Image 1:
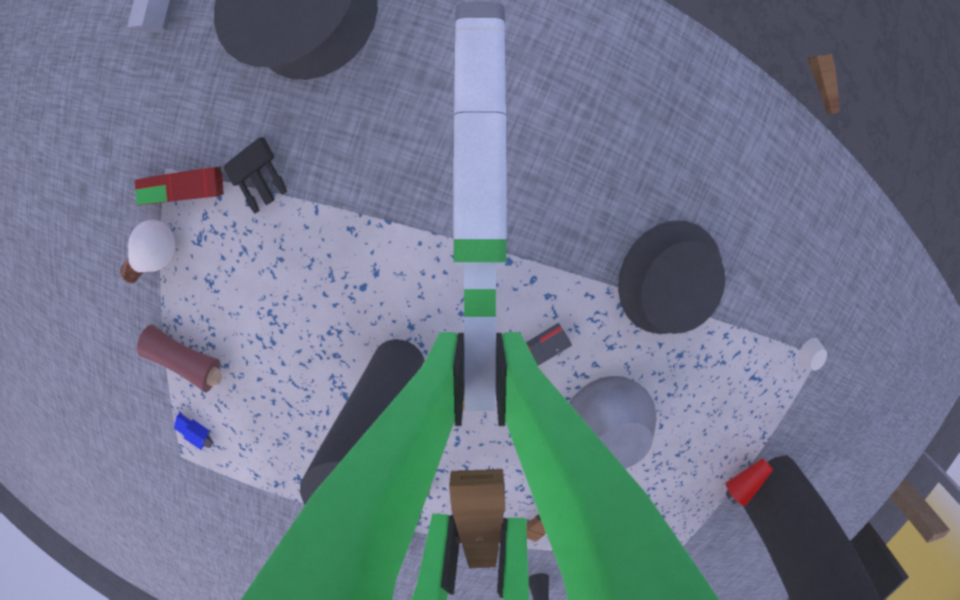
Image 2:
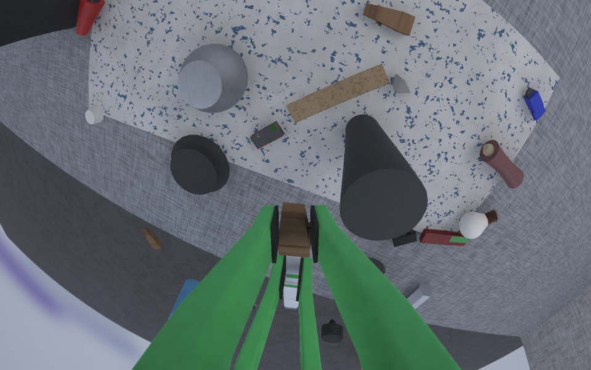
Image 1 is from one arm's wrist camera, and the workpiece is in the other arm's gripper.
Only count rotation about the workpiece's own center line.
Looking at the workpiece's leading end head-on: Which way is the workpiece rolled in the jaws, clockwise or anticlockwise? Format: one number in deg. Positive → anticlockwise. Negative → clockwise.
+7
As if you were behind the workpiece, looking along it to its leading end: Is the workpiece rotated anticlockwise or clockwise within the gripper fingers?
clockwise
